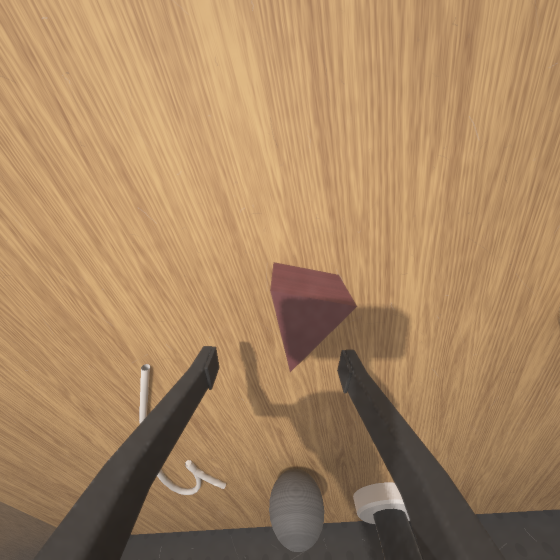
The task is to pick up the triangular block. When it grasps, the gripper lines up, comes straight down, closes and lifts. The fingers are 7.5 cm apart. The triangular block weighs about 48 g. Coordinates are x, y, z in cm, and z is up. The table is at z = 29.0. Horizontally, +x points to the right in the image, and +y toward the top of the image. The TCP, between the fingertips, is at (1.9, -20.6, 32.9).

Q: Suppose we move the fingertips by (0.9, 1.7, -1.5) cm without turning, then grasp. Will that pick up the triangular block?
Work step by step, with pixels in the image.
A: Open fingertips: (235, 320) and (351, 323)
Their height above the table: 2.4 cm
Way in: clear.
The fingers overlap it by 1.5 cm from their tips.
Width at the pads: 3.1 cm
Once gripped, the pads press on it about 20° from head-on.
Weight: about 48 g
Center of mass: (302, 307), 0.8 cm horizontally from the middle of where it's gripped
The pads can hold that.
Answer: Yes.
